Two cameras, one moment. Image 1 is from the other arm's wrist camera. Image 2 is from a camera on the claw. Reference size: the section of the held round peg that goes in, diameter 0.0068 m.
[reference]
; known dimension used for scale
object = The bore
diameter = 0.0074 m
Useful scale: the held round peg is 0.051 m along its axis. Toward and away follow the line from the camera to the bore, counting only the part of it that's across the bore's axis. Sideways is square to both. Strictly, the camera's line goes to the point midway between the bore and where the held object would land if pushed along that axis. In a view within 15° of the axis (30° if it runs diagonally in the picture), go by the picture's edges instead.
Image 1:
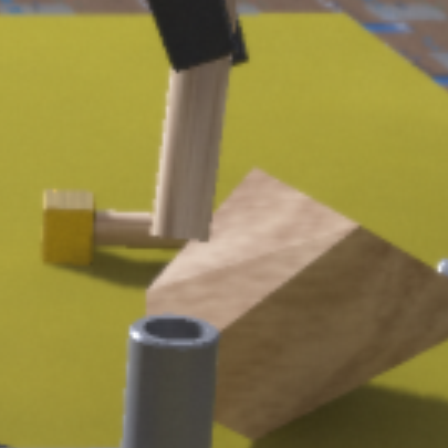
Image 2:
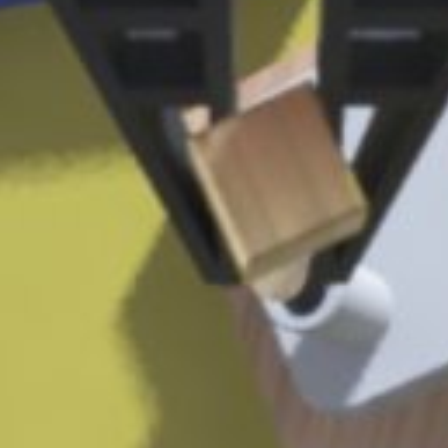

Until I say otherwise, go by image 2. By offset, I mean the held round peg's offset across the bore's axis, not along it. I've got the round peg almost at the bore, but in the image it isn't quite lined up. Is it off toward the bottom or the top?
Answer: top
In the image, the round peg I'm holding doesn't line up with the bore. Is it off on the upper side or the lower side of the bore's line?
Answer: upper
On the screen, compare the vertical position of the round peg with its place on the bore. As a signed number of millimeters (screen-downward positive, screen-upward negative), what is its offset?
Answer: -1 mm
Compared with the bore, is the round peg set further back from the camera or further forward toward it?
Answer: Further forward
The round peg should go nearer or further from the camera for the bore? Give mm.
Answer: Further, 1 mm.
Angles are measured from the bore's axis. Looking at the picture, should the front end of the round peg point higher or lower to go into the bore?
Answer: higher
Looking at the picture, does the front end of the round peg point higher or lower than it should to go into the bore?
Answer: lower
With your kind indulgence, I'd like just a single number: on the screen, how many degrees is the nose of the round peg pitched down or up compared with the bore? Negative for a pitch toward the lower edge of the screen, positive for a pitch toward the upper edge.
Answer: -8°
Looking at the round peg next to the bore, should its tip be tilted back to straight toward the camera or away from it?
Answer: Its tip should be tilted back toward the camera.
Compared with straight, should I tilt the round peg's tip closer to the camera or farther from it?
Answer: Closer to the camera.
